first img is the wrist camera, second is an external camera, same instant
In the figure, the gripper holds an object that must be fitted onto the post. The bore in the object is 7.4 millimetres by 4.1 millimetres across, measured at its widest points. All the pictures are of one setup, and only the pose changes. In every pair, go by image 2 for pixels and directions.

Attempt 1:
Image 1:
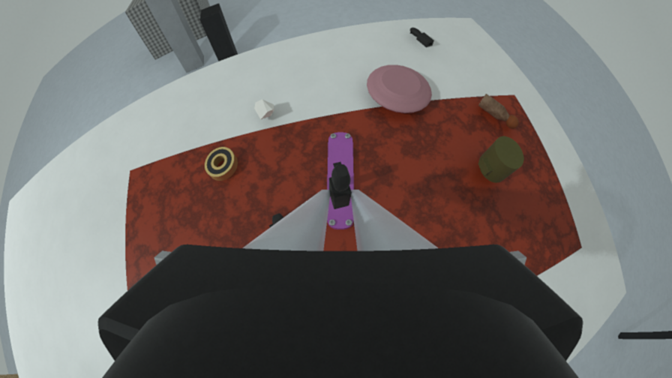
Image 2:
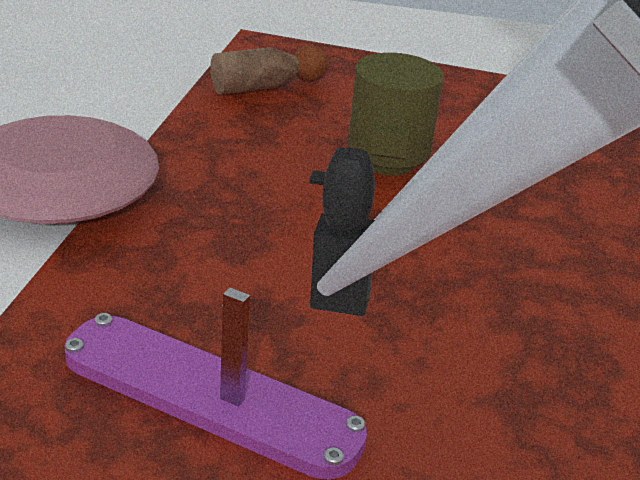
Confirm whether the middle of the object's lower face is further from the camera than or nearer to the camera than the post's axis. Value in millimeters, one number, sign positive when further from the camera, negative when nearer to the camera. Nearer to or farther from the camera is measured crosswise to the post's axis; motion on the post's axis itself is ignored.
-13.9

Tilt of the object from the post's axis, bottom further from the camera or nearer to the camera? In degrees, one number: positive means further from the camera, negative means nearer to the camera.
-3

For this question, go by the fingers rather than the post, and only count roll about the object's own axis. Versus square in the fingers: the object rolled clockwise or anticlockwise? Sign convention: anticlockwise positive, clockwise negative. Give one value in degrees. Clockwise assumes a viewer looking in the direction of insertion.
16

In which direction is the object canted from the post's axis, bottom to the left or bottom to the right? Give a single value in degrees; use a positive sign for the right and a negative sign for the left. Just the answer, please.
2

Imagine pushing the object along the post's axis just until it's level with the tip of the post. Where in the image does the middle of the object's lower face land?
(337, 331)

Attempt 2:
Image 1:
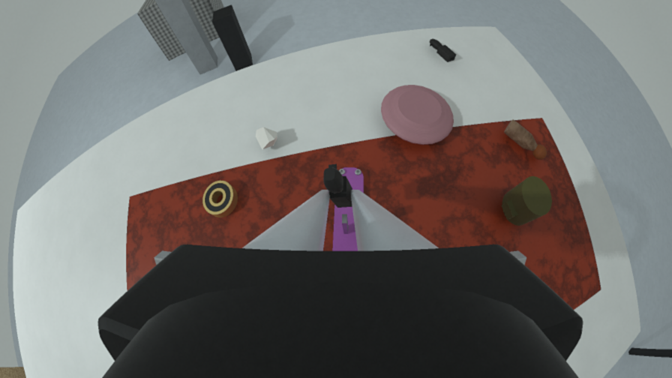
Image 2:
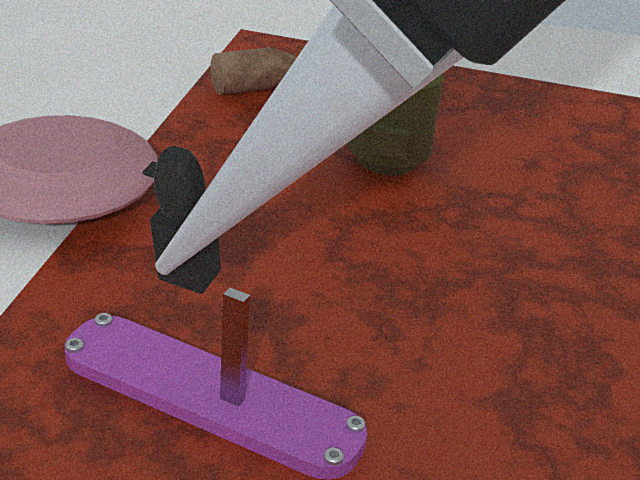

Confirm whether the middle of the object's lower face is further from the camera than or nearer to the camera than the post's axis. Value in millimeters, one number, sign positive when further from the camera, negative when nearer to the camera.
8.4

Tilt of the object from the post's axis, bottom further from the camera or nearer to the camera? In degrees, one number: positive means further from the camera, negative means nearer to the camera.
9

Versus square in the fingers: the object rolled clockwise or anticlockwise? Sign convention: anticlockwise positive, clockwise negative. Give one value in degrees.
0

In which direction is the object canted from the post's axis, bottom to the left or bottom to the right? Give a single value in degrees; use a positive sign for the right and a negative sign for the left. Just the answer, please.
5

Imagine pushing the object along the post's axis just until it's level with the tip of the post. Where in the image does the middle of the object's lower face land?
(190, 277)

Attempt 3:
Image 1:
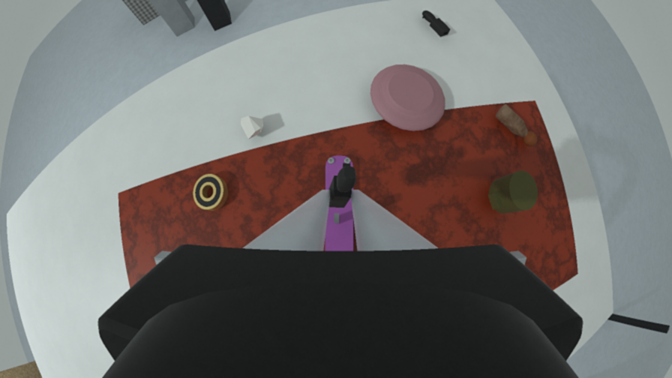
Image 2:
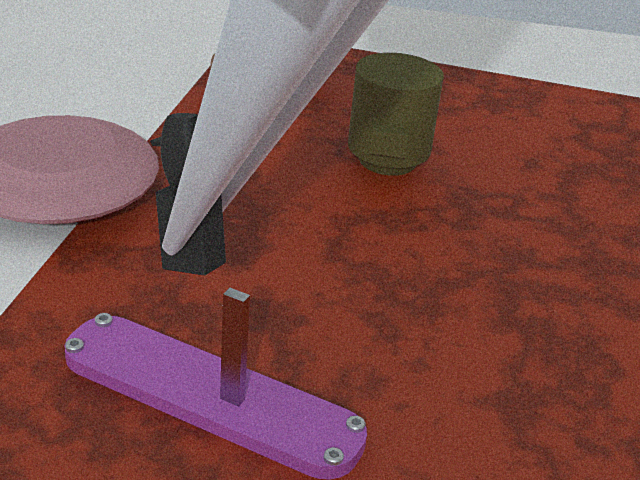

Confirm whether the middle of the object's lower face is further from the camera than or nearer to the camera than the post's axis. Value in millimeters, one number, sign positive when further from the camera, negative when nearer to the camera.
7.8

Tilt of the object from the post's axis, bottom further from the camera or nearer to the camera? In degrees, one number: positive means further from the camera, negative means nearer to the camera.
-16

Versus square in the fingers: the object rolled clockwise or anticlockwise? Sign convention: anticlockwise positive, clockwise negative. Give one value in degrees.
1

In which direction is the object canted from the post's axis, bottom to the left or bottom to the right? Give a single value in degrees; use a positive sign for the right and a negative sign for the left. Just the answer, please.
5

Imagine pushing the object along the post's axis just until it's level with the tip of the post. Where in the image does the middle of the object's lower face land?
(194, 278)
